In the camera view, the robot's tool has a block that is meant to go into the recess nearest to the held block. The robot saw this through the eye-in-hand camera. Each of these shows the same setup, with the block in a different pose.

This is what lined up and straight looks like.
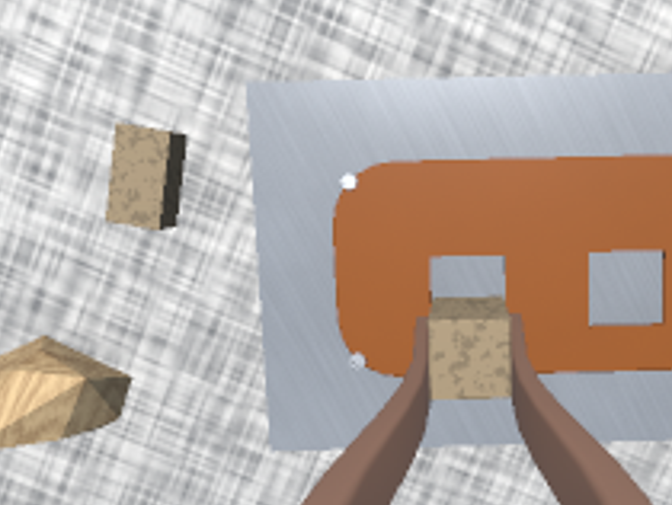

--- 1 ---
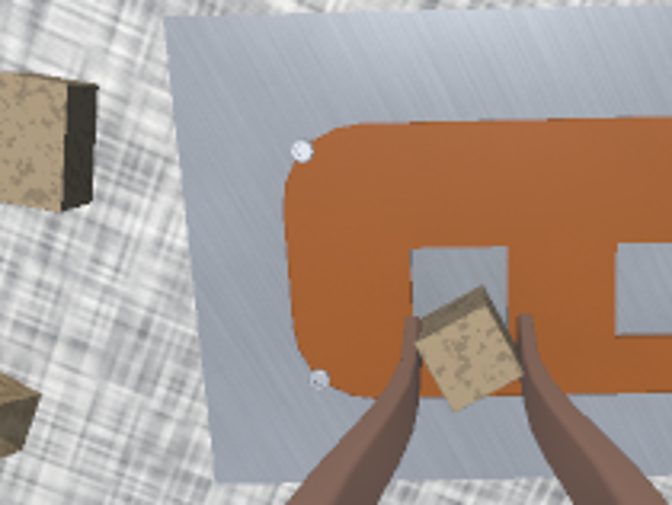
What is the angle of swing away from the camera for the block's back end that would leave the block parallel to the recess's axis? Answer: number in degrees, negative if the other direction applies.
6

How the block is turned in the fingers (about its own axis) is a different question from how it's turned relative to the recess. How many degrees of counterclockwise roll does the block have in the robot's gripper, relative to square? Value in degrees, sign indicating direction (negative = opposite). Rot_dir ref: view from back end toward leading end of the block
27

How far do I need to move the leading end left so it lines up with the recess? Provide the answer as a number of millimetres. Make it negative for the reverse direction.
3

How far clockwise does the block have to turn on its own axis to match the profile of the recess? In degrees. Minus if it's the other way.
27
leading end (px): [469, 331]
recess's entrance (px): [459, 294]
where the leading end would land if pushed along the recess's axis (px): [469, 325]
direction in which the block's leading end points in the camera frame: [-0.02, -0.16, 0.99]

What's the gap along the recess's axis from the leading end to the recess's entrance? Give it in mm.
Hard to tell when looking along the axis: about 0 to 18 mm. A look from the side would settle it.

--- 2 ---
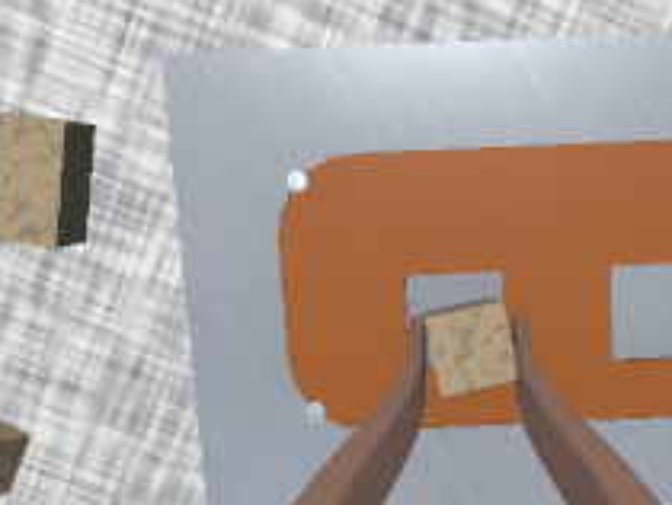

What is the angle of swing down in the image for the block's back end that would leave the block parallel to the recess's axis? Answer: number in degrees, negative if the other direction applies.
7

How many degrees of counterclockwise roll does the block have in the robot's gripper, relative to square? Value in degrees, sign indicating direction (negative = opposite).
11

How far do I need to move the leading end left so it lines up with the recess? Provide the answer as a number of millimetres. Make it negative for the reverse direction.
2

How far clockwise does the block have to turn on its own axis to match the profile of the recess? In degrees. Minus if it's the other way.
10
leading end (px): [463, 338]
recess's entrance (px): [455, 321]
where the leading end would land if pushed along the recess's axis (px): [463, 335]
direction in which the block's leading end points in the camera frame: [-0.07, -0.03, 1.00]

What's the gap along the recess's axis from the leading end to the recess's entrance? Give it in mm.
Hard to tell when looking along the axis: about 0 to 16 mm. A look from the side would settle it.

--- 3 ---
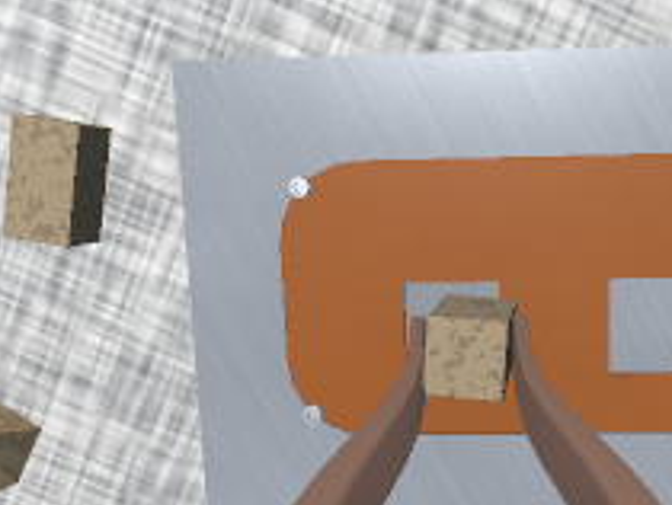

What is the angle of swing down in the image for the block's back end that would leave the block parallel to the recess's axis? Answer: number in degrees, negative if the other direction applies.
0

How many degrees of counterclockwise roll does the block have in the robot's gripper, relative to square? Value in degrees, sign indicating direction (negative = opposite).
-5

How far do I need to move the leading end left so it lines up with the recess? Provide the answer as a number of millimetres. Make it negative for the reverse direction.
6

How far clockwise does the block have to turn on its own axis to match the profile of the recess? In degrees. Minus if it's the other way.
-5
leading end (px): [479, 331]
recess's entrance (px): [452, 329]
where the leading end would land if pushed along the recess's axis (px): [480, 328]
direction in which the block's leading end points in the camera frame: [0.10, -0.16, 0.98]

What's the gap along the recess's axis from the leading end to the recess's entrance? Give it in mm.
Hard to tell when looking along the axis: about 0 to 16 mm. A look from the side would settle it.

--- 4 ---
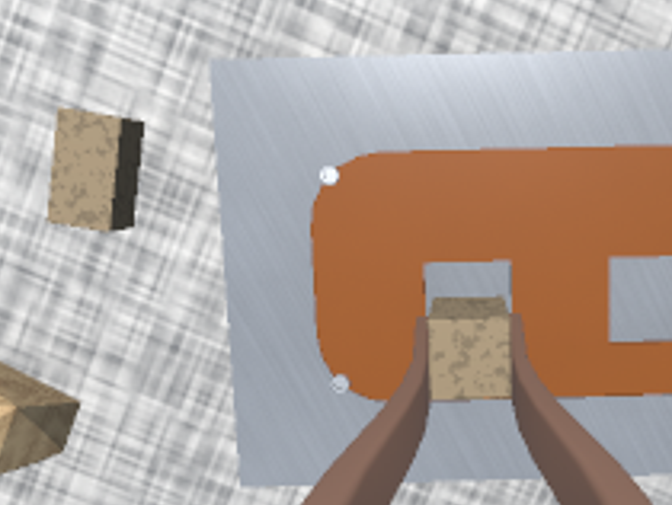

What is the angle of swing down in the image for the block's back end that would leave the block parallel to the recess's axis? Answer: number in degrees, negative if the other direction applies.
0

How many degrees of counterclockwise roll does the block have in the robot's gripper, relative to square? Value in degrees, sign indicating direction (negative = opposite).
0

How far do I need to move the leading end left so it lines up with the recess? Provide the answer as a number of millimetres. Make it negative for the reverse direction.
0

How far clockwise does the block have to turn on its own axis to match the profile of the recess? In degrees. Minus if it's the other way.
0
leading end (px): [469, 331]
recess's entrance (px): [468, 305]
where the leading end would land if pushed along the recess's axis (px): [468, 313]
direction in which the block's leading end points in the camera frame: [-0.02, -0.16, 0.99]

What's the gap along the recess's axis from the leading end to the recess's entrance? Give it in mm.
Hard to tell when looking along the axis: about 16 to 38 mm. A look from the side would settle it.

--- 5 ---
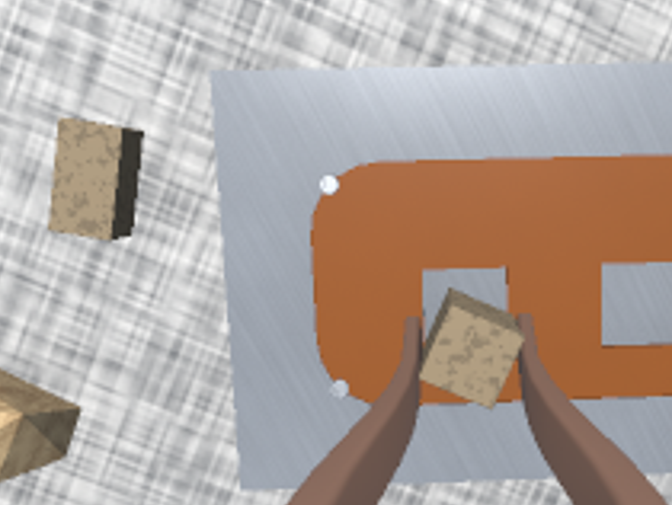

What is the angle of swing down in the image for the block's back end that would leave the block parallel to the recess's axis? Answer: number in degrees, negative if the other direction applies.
1

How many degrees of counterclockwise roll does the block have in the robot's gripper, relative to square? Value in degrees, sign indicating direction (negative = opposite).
-25

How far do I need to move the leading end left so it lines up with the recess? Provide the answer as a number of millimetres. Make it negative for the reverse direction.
0

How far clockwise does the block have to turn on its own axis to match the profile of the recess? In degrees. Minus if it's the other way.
-25
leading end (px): [467, 332]
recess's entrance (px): [465, 310]
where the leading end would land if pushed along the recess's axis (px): [463, 310]
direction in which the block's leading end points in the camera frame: [-0.05, -0.14, 0.99]

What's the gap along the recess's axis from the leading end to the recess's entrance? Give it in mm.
Hard to tell when looking along the axis: about 21 to 44 mm. A look from the side would settle it.

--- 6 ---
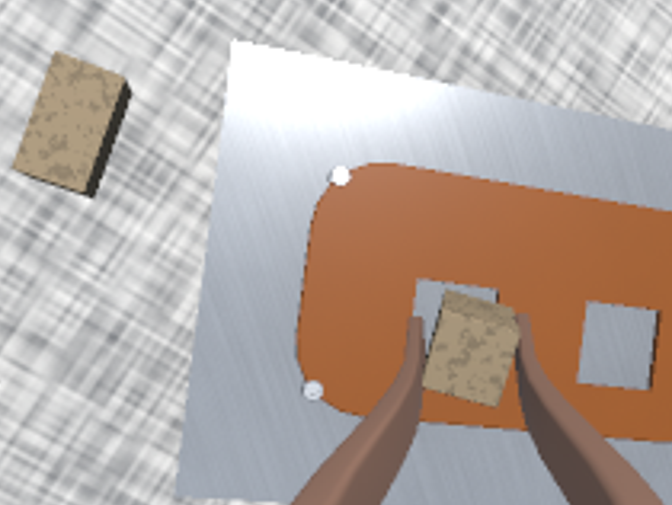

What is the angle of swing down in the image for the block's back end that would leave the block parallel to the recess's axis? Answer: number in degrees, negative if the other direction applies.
-8

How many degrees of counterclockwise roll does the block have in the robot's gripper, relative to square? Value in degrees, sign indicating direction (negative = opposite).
-18

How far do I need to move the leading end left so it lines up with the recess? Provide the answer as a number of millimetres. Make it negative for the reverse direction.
-3

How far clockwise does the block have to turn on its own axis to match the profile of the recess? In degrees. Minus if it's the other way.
-8
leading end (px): [469, 331]
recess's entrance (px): [454, 326]
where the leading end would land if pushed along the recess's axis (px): [442, 325]
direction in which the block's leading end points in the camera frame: [-0.02, -0.16, 0.99]

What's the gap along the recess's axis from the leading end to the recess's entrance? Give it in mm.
Hard to tell when looking along the axis: about 18 to 40 mm. A look from the side would settle it.
